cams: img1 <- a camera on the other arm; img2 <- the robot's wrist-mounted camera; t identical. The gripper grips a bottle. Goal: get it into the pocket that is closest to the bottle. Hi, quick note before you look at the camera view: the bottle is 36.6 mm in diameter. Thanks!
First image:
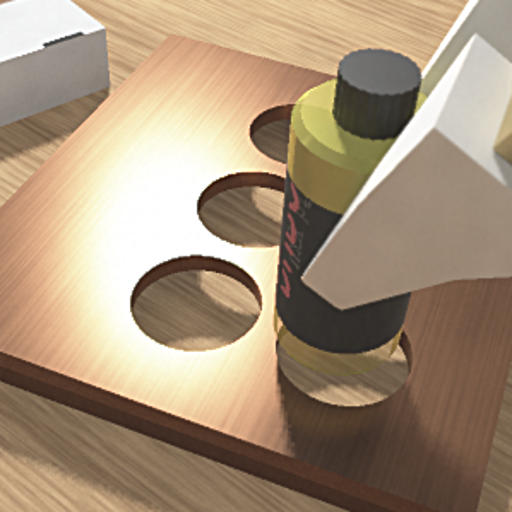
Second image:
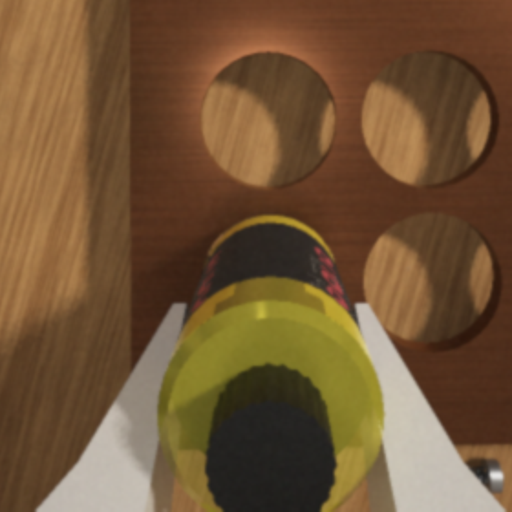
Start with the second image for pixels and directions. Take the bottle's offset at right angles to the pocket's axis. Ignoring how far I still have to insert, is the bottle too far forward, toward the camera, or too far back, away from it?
It's too far forward.
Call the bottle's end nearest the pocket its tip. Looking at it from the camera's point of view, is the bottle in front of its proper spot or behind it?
front
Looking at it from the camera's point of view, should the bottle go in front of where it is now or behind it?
behind
